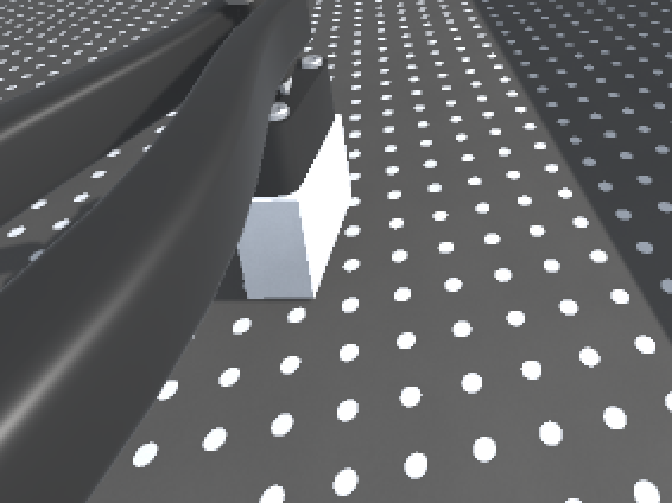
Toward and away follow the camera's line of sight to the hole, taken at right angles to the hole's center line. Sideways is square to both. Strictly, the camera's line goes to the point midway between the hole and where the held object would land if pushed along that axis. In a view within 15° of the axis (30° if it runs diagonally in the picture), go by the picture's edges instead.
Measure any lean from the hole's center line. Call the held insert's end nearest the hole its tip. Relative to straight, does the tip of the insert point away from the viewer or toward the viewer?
away

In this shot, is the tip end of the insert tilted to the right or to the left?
It's tilted to the right.

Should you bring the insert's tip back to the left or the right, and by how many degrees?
The left, 9.2°

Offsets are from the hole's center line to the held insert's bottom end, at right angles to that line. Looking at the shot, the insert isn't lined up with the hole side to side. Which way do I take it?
Left

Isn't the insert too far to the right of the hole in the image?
Yes
